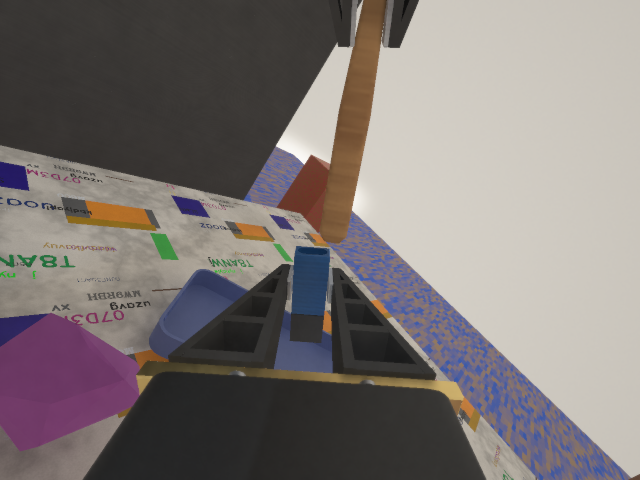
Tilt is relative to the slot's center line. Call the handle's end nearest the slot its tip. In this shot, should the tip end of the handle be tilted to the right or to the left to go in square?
It should be tilted to the right.

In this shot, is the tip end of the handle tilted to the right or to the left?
It's tilted to the left.

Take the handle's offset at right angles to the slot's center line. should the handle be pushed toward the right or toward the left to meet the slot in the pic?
toward the left

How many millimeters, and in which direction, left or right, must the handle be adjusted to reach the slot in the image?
9.3 mm, left

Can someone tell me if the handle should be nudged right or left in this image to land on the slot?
It should be nudged left.
